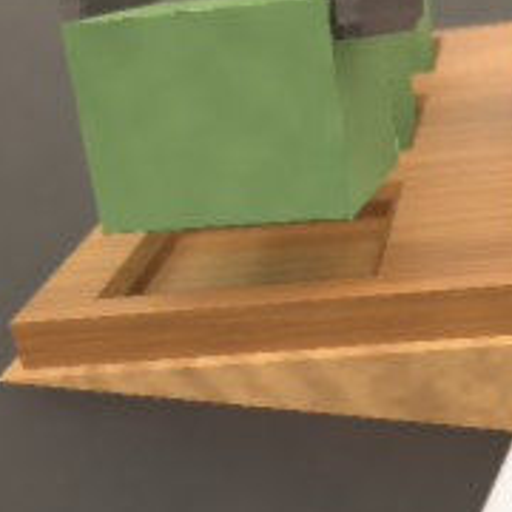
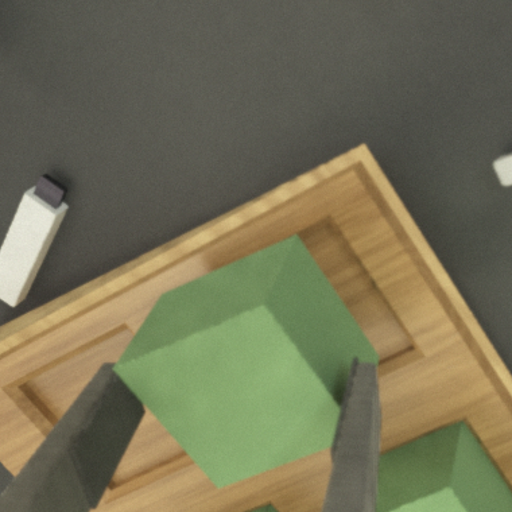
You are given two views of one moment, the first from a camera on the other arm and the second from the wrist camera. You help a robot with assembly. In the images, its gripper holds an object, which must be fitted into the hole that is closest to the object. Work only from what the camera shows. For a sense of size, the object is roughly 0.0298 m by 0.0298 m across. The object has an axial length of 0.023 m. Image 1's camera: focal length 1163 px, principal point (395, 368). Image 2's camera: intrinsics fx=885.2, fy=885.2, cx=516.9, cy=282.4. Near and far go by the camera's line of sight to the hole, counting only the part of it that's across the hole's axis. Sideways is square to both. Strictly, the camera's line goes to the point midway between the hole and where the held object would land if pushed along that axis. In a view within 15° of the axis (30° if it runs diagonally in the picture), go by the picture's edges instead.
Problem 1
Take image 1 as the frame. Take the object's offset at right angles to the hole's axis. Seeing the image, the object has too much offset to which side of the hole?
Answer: The right

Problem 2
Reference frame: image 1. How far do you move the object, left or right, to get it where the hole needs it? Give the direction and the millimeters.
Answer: 0.9 mm left

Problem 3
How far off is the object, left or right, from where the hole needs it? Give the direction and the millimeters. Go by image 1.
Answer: 0.9 mm right

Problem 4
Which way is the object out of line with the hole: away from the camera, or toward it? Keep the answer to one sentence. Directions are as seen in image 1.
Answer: It is out of line toward the camera.

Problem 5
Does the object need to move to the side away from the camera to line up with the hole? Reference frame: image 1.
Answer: Yes

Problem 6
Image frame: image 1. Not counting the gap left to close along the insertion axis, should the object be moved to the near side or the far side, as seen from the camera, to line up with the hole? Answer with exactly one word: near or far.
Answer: far

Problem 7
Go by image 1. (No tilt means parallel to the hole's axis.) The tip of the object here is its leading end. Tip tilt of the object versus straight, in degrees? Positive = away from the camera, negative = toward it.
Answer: -6.0°

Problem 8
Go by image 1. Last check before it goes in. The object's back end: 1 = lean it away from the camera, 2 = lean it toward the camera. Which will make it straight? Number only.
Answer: 2

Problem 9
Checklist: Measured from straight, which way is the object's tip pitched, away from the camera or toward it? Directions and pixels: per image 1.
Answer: The tip is pitched 6.0° toward the camera.

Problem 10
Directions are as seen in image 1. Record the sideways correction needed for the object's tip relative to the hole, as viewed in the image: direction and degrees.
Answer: Right, 1.8°

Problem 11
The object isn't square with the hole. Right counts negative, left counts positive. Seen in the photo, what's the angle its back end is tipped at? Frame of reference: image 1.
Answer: -1.8°
